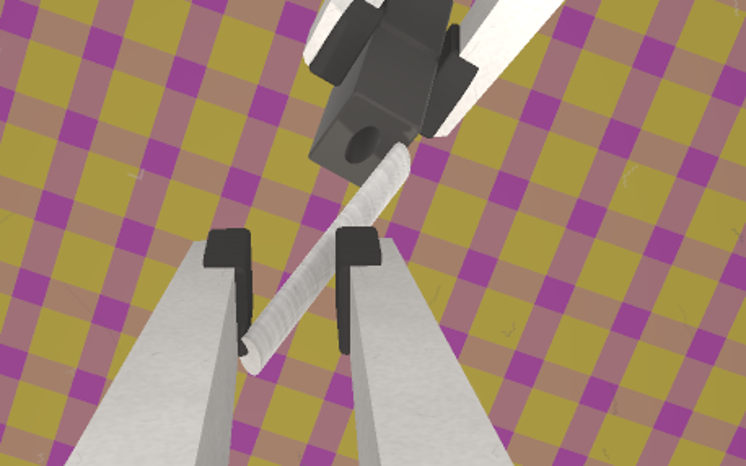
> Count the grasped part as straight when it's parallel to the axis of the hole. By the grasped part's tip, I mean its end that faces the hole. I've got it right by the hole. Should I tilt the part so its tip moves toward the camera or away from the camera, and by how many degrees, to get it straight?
Tip away from the camera, 6°
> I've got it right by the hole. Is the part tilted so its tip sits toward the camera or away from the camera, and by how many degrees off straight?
Tip toward the camera, 6°
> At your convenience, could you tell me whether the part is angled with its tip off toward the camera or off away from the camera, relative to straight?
Toward
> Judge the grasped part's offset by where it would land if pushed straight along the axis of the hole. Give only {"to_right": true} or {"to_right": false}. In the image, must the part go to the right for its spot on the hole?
{"to_right": false}
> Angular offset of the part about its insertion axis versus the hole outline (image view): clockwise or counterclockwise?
counterclockwise
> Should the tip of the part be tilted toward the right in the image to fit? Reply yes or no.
no
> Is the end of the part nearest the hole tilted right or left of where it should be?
right
